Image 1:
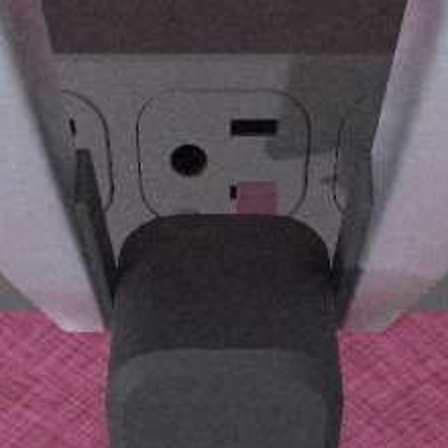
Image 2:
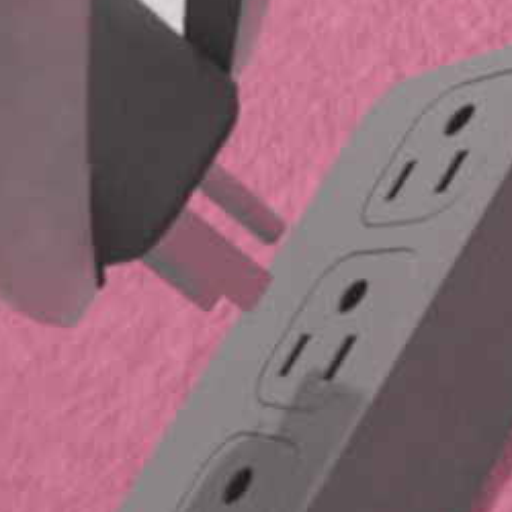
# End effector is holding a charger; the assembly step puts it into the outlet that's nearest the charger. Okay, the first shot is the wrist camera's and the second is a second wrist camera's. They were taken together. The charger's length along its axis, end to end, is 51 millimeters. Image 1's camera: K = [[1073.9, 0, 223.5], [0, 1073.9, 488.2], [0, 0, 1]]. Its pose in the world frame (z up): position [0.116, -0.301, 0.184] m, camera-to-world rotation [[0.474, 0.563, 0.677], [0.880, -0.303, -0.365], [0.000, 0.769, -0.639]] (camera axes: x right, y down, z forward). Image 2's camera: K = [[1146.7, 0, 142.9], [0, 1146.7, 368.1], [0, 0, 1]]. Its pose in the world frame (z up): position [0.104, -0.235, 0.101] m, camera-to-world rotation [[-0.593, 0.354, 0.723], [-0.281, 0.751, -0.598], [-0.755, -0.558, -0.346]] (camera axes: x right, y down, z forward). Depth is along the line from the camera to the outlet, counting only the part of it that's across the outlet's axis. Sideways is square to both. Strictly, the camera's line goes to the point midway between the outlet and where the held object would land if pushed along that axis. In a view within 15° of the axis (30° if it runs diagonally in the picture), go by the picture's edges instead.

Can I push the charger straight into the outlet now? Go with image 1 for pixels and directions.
Yes. It's lined up and straight, so push it straight in.
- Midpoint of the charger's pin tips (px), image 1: [223, 217]
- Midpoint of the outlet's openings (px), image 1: [223, 161]
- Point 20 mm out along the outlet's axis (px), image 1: [223, 233]
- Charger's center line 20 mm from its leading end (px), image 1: [223, 298]
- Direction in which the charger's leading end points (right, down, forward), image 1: [0.00, -0.77, 0.64]
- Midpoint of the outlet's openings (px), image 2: [332, 328]
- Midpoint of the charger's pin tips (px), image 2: [257, 267]
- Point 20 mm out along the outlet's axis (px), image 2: [235, 249]
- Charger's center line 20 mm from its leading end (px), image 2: [154, 183]
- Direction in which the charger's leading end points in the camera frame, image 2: [0.76, 0.55, 0.35]
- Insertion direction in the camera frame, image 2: [0.75, 0.56, 0.35]
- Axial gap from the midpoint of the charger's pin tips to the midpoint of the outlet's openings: 15.5 mm
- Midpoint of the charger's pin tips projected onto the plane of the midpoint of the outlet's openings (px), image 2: [331, 328]
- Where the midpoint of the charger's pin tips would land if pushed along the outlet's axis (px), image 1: [223, 162]
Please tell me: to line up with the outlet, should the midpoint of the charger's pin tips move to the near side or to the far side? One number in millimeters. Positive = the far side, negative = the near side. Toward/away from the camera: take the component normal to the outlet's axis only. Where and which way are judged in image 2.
-0.3
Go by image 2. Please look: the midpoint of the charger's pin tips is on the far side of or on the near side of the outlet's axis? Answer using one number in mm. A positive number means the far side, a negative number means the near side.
0.3
